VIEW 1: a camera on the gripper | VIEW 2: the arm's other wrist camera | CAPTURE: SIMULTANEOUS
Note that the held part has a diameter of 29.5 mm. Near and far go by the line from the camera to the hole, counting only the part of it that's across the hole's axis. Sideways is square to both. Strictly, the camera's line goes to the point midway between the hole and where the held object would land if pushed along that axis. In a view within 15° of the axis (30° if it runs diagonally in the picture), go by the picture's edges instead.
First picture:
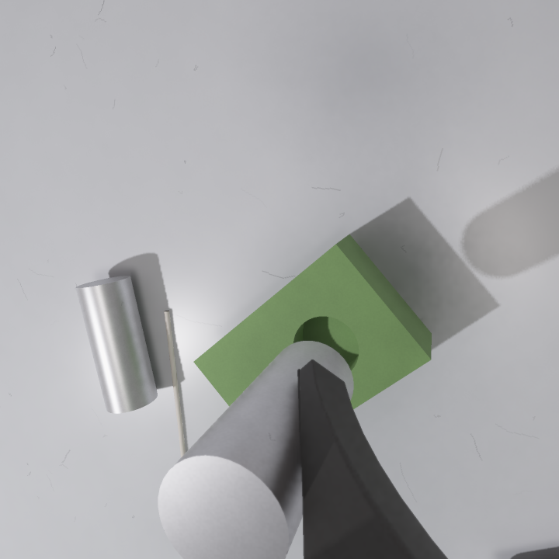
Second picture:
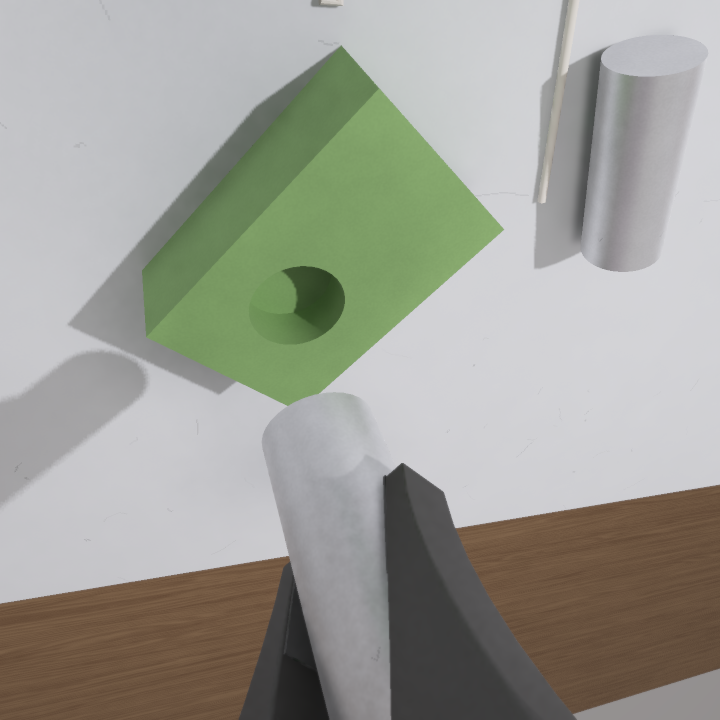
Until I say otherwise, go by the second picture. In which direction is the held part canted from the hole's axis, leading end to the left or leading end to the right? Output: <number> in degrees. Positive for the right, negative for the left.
-0.7
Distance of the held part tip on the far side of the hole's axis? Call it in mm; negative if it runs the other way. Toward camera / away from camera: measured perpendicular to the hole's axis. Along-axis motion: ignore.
4.4
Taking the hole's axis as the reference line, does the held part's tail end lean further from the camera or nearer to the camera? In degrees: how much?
Further, 1.2°
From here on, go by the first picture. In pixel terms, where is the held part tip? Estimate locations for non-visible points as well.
[311, 381]
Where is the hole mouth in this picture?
[325, 348]
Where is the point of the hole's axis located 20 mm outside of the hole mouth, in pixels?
[314, 365]
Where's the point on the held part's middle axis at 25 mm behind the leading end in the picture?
[290, 414]
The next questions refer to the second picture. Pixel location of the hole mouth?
[297, 307]
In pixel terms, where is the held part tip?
[318, 432]
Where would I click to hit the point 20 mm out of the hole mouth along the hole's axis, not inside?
[313, 350]
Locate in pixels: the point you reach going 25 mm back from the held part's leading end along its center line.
[346, 515]
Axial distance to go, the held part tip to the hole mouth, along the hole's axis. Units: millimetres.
44.9 mm
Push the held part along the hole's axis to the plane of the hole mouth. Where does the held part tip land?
[283, 323]
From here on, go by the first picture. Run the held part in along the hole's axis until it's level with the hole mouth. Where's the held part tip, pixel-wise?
[336, 338]
